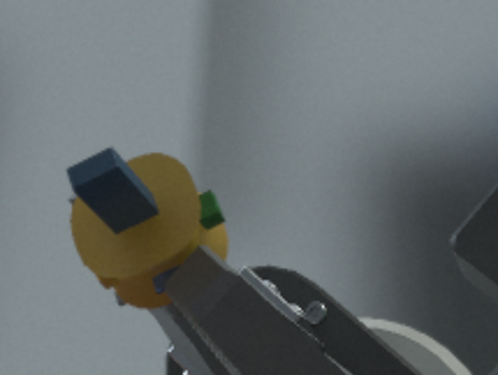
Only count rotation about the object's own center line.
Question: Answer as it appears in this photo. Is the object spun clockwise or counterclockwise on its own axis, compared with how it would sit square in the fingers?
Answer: clockwise

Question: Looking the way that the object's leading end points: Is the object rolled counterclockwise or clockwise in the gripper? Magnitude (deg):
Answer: counterclockwise, 25°
